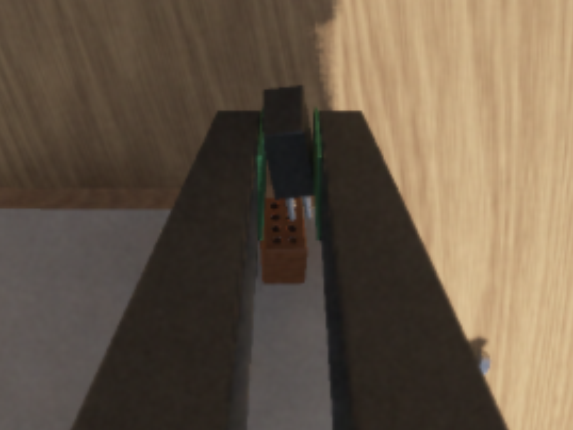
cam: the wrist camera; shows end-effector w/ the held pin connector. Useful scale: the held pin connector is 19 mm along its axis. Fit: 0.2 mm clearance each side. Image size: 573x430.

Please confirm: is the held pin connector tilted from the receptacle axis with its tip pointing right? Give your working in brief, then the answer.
Tip at (300, 200)
10 mm back along its center line: (291, 154)
If it were straight, that would be at (304, 155)
The difference has a component of 12.6 px left
At about 6.56 px/mm, that's 12.6 / 6.56 = 1.9 mm
Its tail end leans asin(1.9 / 10) = 11° that way, so its tip points right
=> yes
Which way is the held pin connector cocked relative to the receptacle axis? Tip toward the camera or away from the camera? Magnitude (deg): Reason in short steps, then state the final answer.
Tip at (300, 200)
10 mm back along its center line: (291, 154)
If it were straight, that would be at (304, 155)
The difference has a component of 1.2 px away from the camera
At about 4.54 px/mm, that's 1.2 / 4.54 = 0.3 mm
Its tail end leans asin(0.3 / 10) = 2° that way, so its tip points toward the camera
=> toward, 2°
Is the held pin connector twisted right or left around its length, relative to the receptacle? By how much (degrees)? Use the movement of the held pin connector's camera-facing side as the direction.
left, 4°
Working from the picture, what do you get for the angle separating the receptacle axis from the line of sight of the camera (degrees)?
42°
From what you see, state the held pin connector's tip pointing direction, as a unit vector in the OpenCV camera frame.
[0.14, 0.80, 0.58]
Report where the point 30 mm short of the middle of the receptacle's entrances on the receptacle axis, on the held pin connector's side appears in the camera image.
(292, 81)
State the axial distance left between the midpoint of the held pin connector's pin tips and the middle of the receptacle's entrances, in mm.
5.6 mm
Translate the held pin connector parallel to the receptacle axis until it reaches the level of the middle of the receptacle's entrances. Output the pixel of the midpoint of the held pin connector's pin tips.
(298, 223)
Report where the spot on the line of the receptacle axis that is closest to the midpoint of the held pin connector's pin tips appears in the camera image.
(285, 199)
